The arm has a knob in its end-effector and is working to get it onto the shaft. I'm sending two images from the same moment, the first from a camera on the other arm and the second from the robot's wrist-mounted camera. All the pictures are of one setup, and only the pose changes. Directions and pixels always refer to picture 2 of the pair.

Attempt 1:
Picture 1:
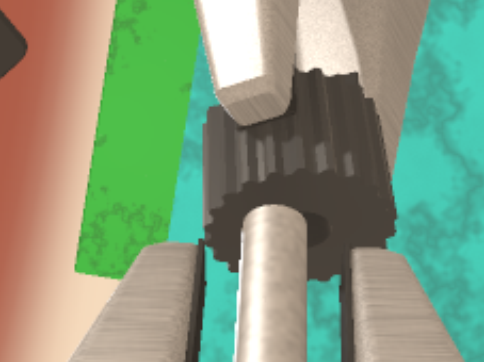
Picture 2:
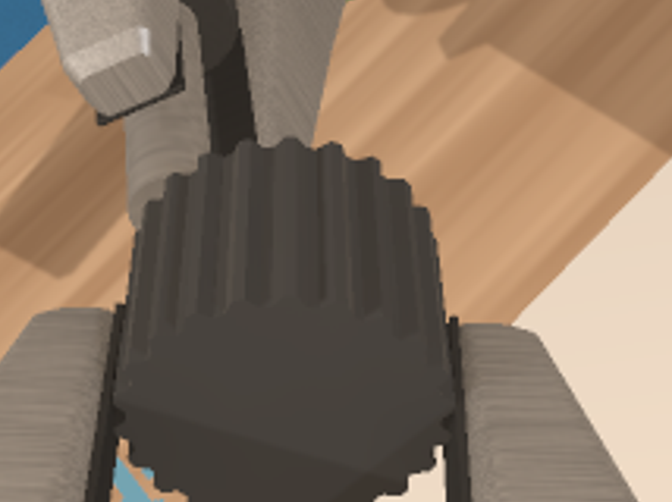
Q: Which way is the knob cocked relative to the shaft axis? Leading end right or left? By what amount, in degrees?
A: right, 6°

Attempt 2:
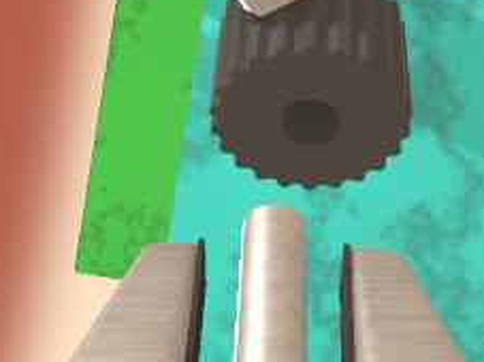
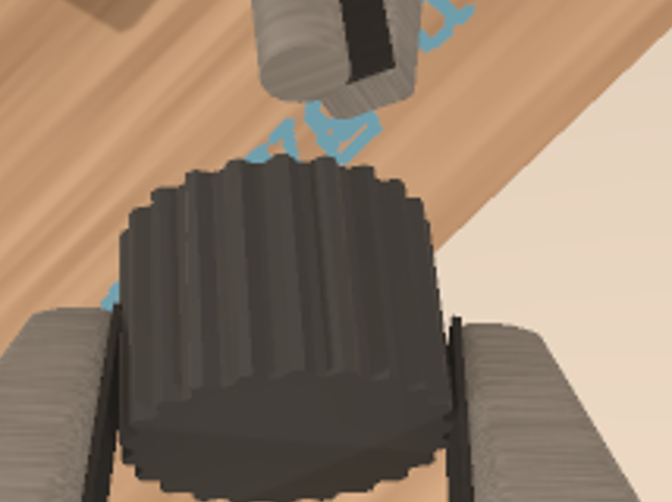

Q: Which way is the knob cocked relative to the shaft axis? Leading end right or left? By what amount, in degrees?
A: right, 2°

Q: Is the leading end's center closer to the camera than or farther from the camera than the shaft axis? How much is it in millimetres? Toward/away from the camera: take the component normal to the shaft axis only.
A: farther, 5.2 mm

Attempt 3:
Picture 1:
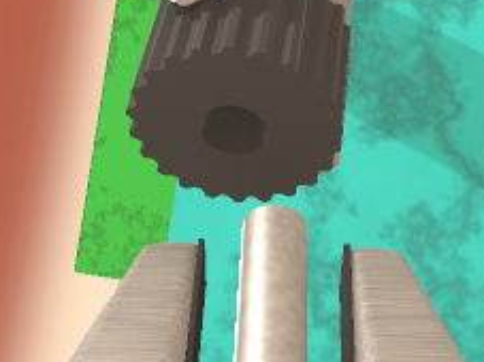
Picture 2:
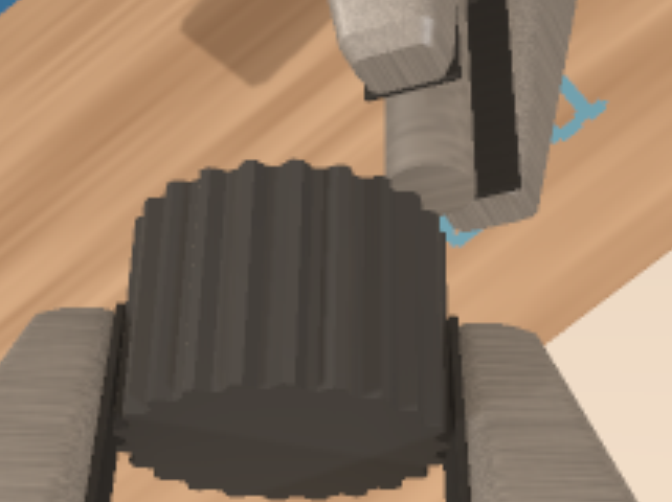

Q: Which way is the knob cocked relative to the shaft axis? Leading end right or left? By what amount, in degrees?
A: 0°

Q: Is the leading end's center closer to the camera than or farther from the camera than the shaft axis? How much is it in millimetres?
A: closer, 0.8 mm

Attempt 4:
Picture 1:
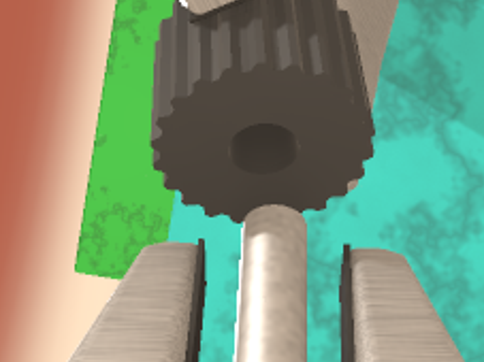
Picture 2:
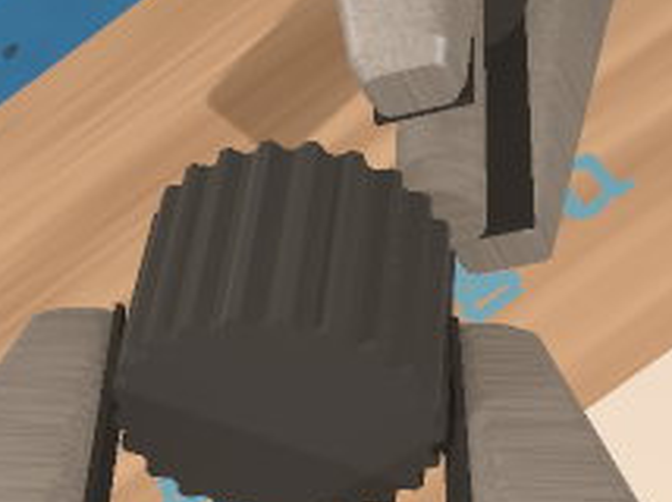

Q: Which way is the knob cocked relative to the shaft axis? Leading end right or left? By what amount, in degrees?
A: right, 2°

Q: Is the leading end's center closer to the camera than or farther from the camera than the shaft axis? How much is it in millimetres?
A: farther, 2.9 mm

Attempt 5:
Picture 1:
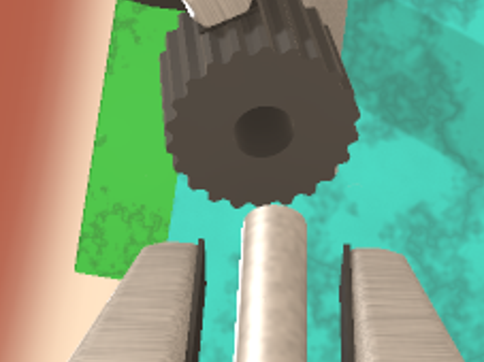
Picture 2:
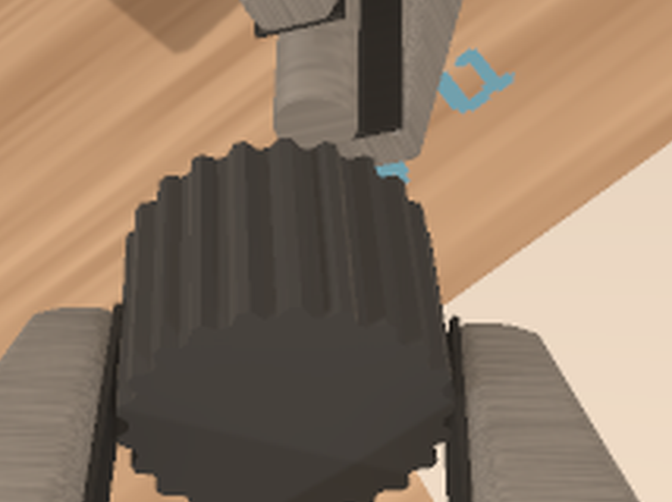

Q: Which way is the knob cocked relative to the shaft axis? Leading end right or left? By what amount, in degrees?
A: left, 4°

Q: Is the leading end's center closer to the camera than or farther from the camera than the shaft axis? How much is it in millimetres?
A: closer, 0.8 mm
